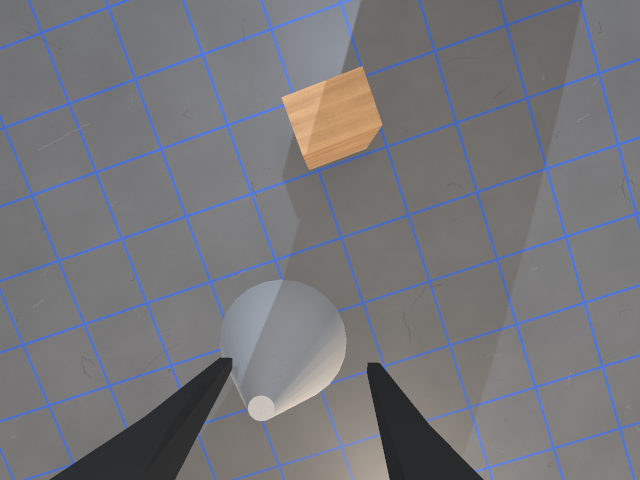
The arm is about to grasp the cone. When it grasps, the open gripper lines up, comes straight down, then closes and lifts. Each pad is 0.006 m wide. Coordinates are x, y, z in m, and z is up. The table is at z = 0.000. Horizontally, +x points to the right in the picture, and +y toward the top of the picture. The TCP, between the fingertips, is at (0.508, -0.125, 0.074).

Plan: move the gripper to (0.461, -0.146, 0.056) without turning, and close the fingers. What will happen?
A finger hits the cone on the way in.

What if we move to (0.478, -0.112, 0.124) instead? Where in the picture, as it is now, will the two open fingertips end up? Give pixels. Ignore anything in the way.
(88, 393) and (288, 400)

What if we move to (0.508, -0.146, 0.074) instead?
(233, 406) and (366, 411)

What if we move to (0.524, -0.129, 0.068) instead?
(271, 366) and (402, 370)

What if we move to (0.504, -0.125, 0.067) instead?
(229, 356) and (358, 360)
